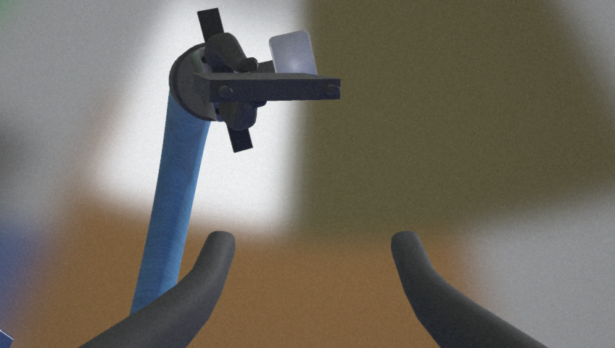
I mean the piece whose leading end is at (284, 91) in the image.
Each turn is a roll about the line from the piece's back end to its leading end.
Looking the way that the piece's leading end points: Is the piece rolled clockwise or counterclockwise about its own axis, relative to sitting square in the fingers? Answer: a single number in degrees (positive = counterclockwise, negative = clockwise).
+12
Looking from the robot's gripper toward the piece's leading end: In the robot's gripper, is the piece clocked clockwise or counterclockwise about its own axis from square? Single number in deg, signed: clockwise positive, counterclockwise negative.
-12
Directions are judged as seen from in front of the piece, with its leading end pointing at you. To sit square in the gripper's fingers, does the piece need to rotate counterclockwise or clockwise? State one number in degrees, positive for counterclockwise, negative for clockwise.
+12
